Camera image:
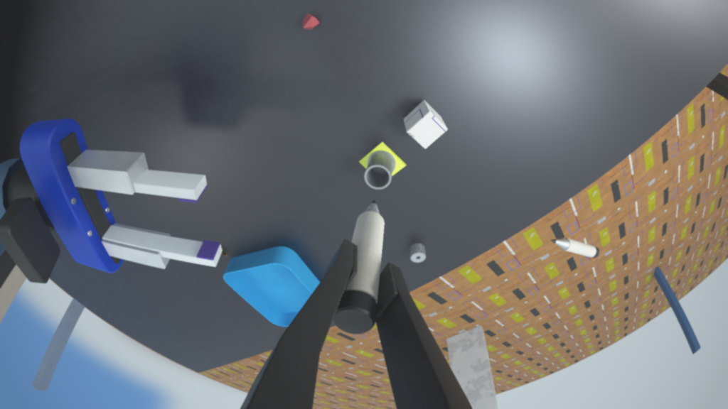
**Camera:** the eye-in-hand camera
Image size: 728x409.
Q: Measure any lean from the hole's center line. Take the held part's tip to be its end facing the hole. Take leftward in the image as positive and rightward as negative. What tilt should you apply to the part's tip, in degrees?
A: -2°

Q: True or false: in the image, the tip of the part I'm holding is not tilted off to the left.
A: False

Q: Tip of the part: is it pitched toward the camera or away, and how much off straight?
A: Away, 6°

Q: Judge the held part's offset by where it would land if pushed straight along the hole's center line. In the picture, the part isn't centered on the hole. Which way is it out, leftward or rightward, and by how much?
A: Rightward, 2 mm

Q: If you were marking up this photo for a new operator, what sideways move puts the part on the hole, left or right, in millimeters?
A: Left, 2 mm

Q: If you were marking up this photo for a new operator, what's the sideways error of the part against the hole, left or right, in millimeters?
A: Right, 2 mm
